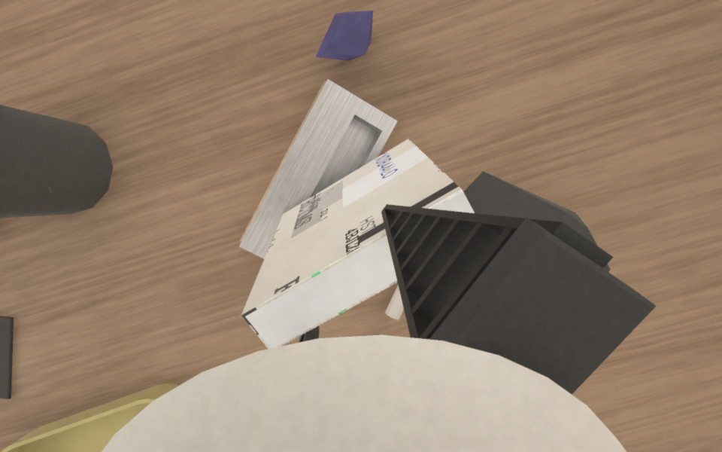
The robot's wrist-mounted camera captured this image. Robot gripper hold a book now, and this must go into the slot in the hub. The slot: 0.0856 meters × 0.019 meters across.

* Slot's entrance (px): [334, 186]

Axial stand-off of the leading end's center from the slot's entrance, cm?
Can't tell exactly from nearly end-on: about 0.00 to 2.50 cm. A look from the side would help.
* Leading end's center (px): [352, 189]

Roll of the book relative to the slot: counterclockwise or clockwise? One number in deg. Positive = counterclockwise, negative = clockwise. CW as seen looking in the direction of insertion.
-29

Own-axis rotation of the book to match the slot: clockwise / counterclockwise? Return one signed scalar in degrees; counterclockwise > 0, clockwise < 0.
+29

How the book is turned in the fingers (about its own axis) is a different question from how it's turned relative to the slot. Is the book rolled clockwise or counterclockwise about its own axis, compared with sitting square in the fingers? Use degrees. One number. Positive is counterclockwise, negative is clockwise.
-26
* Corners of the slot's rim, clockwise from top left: [354, 114], [382, 130], [314, 255], [286, 241]
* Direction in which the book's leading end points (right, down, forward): [-0.04, -0.33, 0.94]
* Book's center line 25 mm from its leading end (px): [353, 201]

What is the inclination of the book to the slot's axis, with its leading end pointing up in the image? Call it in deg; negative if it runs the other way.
+9

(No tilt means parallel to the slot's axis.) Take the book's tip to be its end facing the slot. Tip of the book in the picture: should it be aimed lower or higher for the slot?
lower
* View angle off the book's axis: 15°

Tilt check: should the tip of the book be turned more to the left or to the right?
left

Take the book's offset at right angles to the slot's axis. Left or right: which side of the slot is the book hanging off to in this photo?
right

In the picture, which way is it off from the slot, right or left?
right

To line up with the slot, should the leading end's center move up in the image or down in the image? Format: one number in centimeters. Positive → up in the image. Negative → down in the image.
+0.12

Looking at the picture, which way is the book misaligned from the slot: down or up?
Down
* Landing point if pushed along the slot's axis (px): [350, 188]
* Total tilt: 11°
